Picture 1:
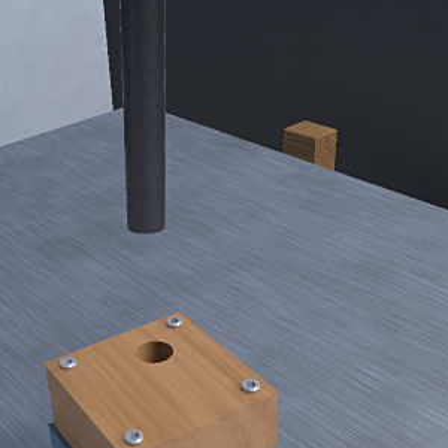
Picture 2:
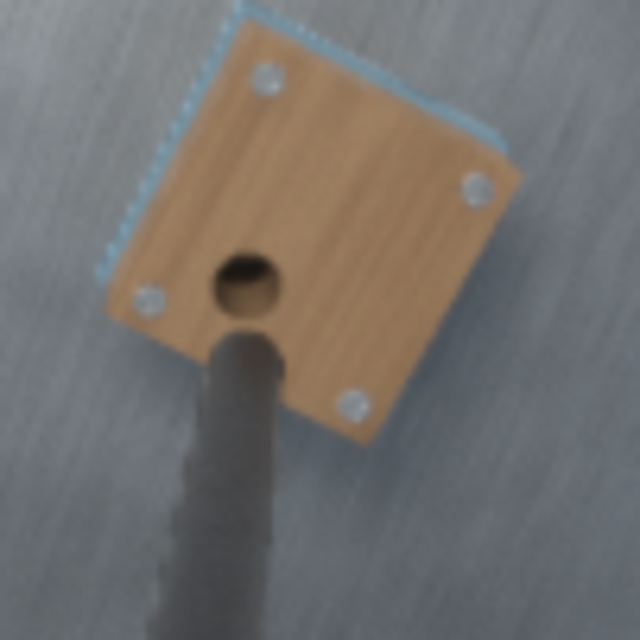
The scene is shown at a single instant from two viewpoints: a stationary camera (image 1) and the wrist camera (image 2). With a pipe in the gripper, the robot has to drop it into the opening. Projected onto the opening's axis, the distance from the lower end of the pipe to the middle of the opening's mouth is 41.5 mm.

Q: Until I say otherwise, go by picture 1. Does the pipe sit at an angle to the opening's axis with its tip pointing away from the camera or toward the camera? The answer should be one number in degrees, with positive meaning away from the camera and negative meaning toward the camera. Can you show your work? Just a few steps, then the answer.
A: If it were straight, the pipe would be seen about 64° from end-on
It's seen about 67° from end-on
Its back end leans 67 - 64 = 3° away from the camera, so its tip points toward the camera
Answer: -3

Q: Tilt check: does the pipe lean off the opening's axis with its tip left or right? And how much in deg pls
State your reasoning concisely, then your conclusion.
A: Tip at [146, 226]
50 mm back along its center line: [143, 34]
If it were straight, that would be at [133, 37]
The difference has a component of 10.3 px right
At about 4.14 px/mm, that's 10.3 / 4.14 = 2.5 mm
Its back end leans asin(2.5 / 50) = 3° that way, so its tip points left
Answer: 3° left

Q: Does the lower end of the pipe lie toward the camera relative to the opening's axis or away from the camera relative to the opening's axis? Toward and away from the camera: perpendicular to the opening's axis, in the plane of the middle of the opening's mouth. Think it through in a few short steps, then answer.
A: Picture 1: tip at [146, 226], opening at [154, 352]
Picture 2: tip at [245, 367], opening at [247, 286]
Let g be the gap along the axis, d the offset away from picture 1's camera, and s the offset to the right in picture 1
s ≈ 0.2 mm
In picture 1 it looks 34.9 mm out along the axis: 0.81 g + 0.58 d = 34.9
In picture 2 it looks -2.0 mm across the axis (right is positive): -0.91 d - 0.42 s = -2.0
Solving: g = 41.6 mm, d = 2.1 mm
Answer: Away

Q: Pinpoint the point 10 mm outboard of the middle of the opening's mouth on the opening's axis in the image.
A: [152, 324]

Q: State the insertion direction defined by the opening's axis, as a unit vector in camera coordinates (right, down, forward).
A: [0.08, 0.82, 0.57]

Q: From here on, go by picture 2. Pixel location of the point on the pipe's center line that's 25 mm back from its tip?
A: [236, 423]

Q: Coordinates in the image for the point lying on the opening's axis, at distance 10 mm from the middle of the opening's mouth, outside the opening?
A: [249, 302]

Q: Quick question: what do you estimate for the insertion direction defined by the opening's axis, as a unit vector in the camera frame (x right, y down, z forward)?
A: [0.00, -0.25, 0.97]

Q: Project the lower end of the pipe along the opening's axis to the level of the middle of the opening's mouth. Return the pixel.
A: [235, 292]

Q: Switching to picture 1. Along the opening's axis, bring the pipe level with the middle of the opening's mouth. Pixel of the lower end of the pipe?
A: [155, 348]
